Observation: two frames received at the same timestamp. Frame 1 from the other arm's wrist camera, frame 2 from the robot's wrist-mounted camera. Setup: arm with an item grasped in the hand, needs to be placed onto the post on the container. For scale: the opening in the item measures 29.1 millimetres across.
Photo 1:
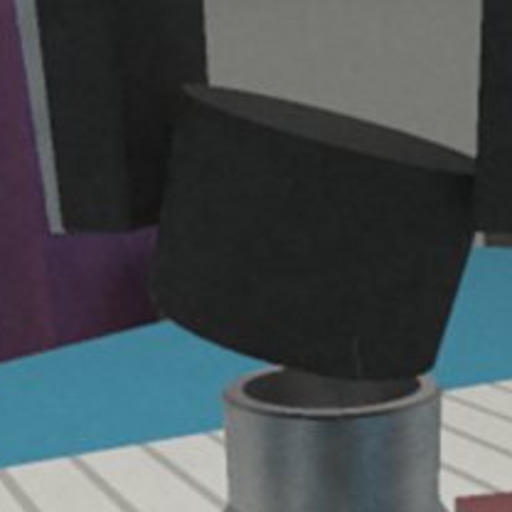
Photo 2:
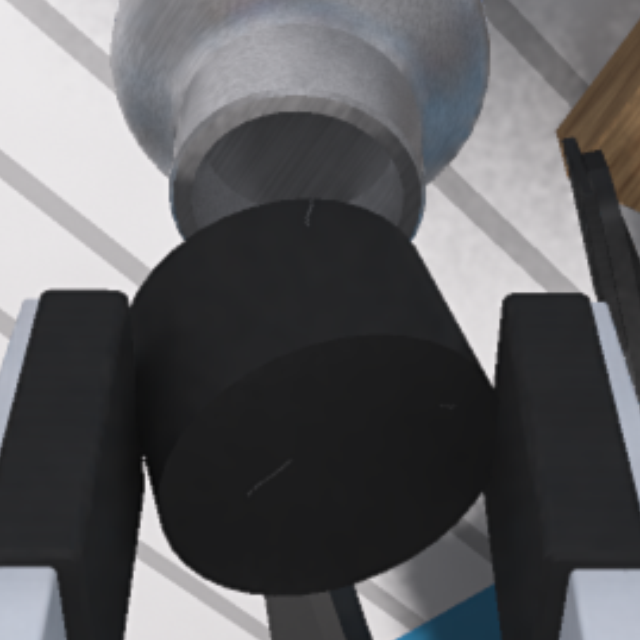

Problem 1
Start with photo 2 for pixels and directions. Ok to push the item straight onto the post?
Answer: Not yet. Swing the item's back end 16 degrees to the left, pivoting on its leading end. Move the item 0.0015 m to the right and 0.0098 m toward the viewer. Then slide it straight on.
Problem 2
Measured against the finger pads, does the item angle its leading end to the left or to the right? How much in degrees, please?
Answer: 16 degrees left
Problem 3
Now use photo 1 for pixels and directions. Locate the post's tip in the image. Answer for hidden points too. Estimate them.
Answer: (331, 385)
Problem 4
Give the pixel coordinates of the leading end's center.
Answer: (293, 324)
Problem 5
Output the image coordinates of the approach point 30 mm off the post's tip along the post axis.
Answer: (326, 122)
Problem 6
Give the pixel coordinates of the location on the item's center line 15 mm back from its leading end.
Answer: (326, 188)
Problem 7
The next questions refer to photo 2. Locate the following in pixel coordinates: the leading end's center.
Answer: (278, 328)
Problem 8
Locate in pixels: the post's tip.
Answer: (297, 201)
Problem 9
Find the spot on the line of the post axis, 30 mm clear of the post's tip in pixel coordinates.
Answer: (292, 398)
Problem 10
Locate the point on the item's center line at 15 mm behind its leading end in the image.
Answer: (317, 428)
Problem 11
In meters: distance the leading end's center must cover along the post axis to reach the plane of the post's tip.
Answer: 0.0093 m
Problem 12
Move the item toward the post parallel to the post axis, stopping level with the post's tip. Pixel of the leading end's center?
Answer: (280, 272)
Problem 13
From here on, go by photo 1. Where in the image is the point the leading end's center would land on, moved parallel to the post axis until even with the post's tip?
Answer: (296, 405)
